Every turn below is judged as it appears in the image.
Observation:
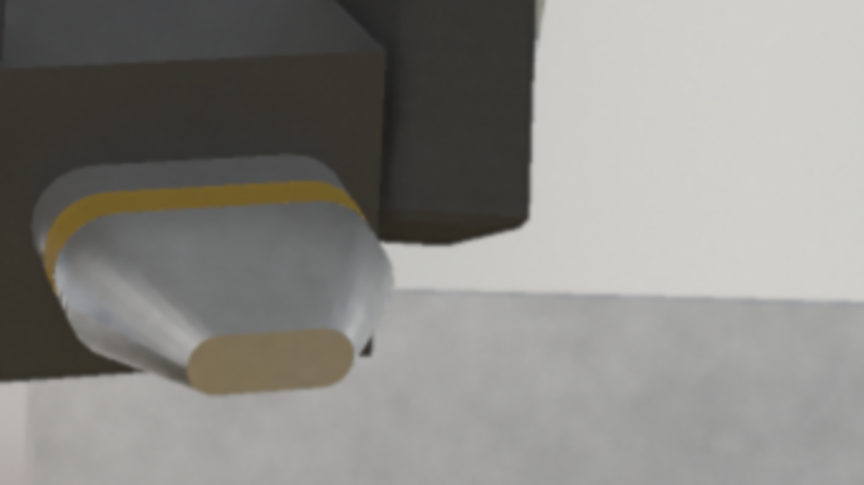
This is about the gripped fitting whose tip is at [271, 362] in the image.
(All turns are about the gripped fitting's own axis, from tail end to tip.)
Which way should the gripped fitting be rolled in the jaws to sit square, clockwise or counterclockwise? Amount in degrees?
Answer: 8° clockwise
